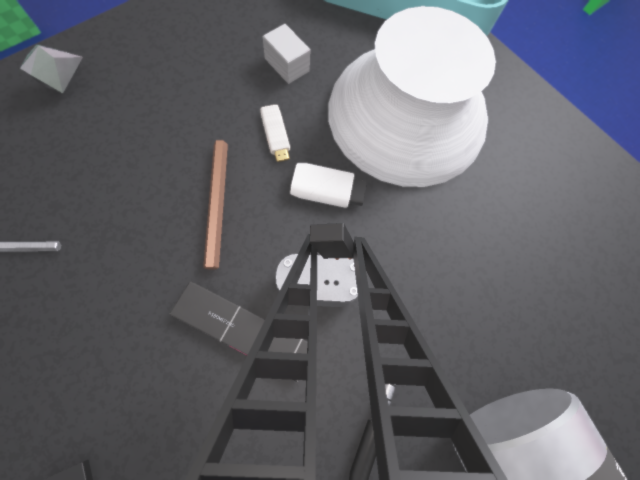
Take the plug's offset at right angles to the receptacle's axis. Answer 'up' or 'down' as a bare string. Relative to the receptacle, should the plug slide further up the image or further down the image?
up
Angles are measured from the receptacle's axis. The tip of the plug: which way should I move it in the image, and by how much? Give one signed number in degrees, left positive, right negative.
18.1°
